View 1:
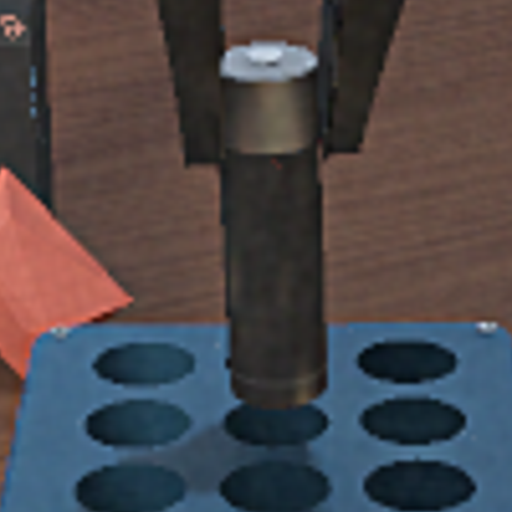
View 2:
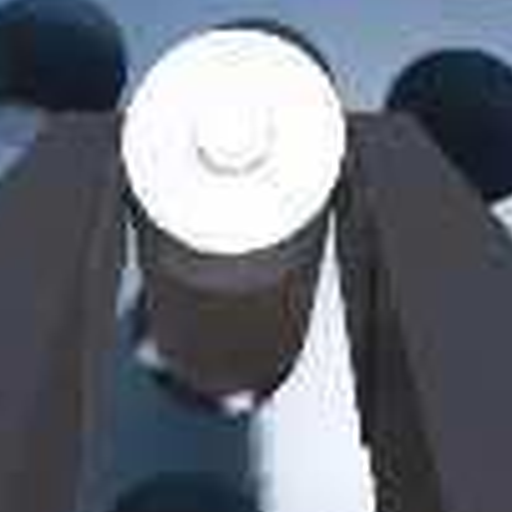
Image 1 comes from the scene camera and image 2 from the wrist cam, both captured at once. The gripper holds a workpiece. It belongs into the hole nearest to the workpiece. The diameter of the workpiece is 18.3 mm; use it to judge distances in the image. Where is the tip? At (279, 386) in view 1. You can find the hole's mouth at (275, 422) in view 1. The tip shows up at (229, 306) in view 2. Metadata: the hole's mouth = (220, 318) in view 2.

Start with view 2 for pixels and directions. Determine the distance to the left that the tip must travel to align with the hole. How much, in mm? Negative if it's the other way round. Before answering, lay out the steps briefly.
Tip at (229, 306), hole at (220, 318)
Gap along the axis ≈ 7.5 mm
Pushed straight in, it lands at (227, 322)
Its miss has a component of 6.5 px to the right
Scale that way ≈ 8.8 px/mm
Offset = 6.5 / 8.8 = 0.7 mm
So: 0.7
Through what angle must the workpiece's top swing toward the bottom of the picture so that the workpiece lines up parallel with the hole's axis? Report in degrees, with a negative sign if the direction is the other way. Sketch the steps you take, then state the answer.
Tip at (229, 306)
50 mm back along its center line: (232, 185)
If it were straight, that would be at (253, 166)
The difference has a component of 19.0 px toward the bottom of the picture
At about 11.4 px/mm, that's 19.0 / 11.4 = 1.7 mm
Its top leans asin(1.7 / 50) = 2° that way, so its tip points toward the top of the picture
So: -2
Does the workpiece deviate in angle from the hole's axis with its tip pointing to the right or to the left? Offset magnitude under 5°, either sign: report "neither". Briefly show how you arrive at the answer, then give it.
Tip at (229, 306)
50 mm back along its center line: (232, 185)
If it were straight, that would be at (253, 166)
The difference has a component of 19.8 px to the left
At about 11.27 px/mm, that's 19.8 / 11.27 = 1.8 mm
Its top leans asin(1.8 / 50) = 2° that way, so its tip points to the right
So: neither
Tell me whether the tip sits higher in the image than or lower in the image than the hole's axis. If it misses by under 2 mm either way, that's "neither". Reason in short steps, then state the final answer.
Tip at (229, 306), hole at (220, 318)
Gap along the axis ≈ 7.5 mm
Pushed straight in, it lands at (227, 322)
Its miss has a component of 4.4 px toward the bottom of the picture
Scale that way ≈ 9.29 px/mm
Offset = 4.4 / 9.29 = 0.5 mm
So: neither
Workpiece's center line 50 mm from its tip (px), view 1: (268, 139)
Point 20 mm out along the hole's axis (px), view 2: (228, 271)
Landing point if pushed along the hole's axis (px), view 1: (279, 423)
